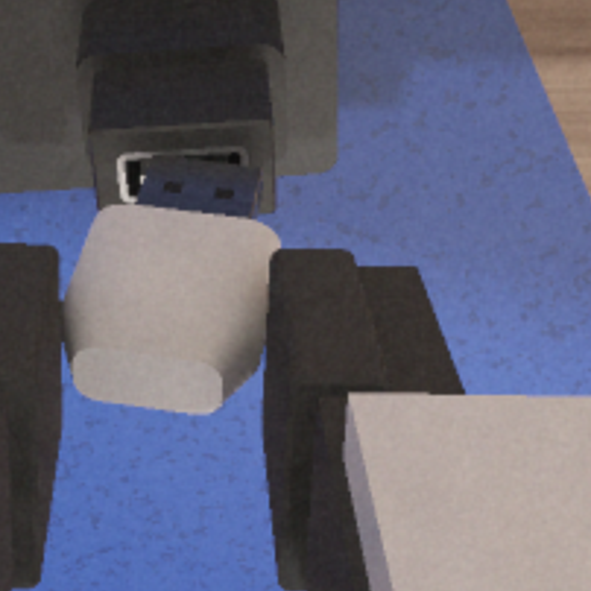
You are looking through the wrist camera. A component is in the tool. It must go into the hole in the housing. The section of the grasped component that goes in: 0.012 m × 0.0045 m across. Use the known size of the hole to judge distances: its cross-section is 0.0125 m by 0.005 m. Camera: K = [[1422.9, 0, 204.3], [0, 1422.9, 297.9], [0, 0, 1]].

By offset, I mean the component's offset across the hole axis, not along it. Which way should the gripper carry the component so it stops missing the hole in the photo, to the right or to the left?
It should carry it to the left.
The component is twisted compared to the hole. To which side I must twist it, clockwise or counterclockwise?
Counterclockwise
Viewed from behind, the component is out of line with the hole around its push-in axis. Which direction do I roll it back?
Counterclockwise
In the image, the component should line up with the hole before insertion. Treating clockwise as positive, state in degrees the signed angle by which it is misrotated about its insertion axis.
+5°
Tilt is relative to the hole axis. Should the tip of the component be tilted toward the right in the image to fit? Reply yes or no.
no
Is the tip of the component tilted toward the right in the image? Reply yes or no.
yes
